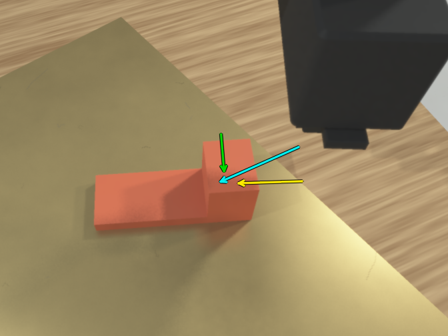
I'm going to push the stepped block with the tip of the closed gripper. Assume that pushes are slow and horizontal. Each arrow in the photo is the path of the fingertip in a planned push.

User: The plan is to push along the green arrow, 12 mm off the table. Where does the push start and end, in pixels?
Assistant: From (221, 134) to (224, 171)

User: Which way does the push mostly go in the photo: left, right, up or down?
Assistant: down

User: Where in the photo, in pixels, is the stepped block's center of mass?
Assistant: (200, 187)

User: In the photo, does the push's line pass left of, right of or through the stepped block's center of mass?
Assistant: Right of it

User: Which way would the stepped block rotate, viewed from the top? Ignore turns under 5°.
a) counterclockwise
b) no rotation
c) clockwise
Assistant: c
